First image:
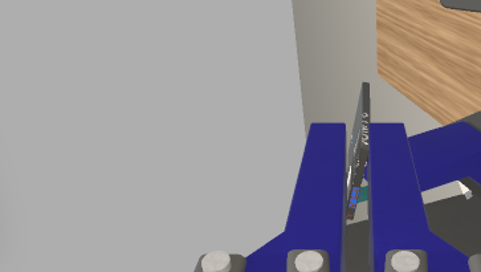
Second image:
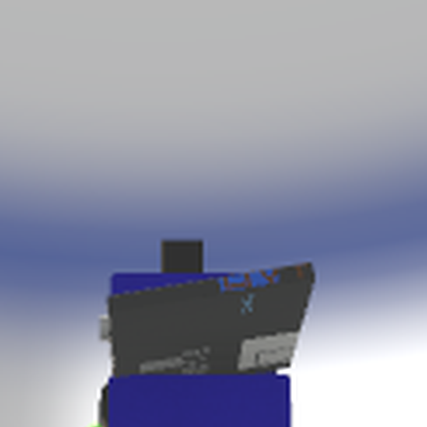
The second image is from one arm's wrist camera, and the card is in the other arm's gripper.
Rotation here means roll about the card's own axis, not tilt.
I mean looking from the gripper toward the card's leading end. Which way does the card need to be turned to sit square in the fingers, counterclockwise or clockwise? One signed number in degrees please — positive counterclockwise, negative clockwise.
10

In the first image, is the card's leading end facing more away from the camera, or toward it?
away

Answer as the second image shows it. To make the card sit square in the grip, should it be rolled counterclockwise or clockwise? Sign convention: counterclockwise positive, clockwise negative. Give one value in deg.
-10
